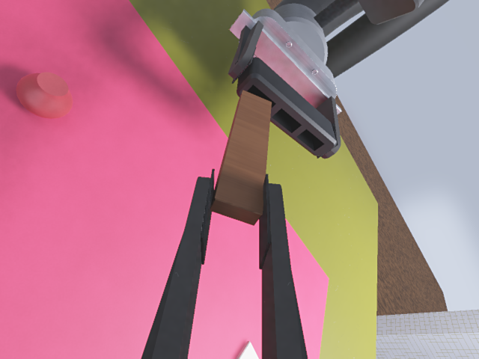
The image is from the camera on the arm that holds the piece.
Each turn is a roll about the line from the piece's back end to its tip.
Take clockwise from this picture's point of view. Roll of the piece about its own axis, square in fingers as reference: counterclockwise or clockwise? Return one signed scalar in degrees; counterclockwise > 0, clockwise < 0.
-16
